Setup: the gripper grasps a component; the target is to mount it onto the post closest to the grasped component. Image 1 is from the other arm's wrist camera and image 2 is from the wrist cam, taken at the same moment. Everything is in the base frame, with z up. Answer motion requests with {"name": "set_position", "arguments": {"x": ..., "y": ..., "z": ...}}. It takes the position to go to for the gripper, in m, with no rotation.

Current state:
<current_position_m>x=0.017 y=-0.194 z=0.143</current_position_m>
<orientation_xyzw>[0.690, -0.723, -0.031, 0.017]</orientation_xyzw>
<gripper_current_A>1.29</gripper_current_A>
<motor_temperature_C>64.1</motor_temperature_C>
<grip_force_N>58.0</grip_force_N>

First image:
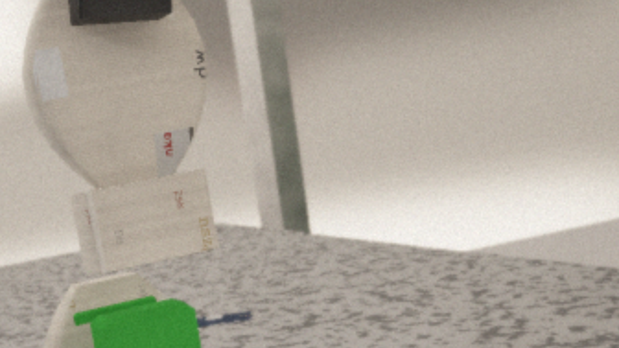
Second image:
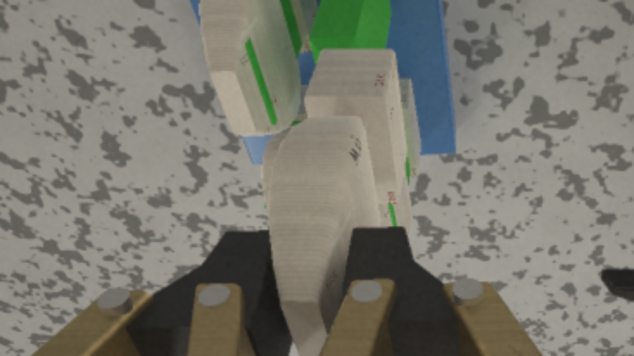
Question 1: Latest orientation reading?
[0.690, -0.723, -0.031, 0.017]

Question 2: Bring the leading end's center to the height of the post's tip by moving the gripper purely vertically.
{"name": "set_position", "arguments": {"x": 0.017, "y": -0.194, "z": 0.131}}
